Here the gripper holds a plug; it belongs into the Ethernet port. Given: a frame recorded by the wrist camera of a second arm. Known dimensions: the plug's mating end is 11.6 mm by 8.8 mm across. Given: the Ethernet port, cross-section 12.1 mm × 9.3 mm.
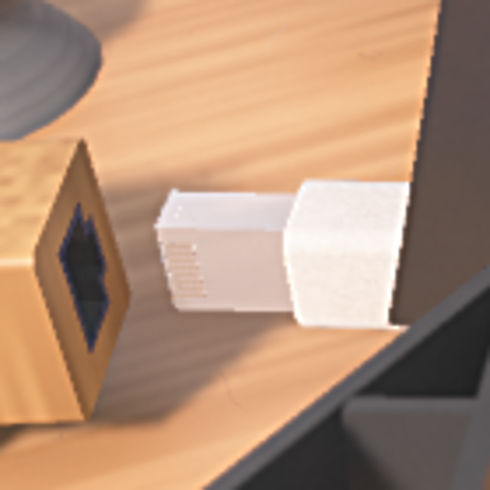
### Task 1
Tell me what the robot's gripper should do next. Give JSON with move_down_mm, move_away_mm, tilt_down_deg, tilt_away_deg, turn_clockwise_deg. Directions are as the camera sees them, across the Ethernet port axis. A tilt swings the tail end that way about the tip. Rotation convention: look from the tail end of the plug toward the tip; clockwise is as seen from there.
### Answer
{"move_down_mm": 2.7, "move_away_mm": -3.7, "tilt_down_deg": -4, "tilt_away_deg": 1, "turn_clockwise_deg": 0}

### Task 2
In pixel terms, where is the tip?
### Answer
(172, 250)

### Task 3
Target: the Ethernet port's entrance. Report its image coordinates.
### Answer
(84, 278)

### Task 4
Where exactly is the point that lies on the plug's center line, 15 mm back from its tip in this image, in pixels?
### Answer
(301, 253)

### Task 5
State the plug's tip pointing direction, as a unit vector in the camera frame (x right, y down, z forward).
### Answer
[-0.99, -0.03, 0.13]

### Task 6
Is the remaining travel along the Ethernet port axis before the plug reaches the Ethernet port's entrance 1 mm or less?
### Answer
No

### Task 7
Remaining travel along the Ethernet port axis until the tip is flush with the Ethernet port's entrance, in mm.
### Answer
9 mm

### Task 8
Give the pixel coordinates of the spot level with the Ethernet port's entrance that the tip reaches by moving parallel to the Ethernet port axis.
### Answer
(94, 254)
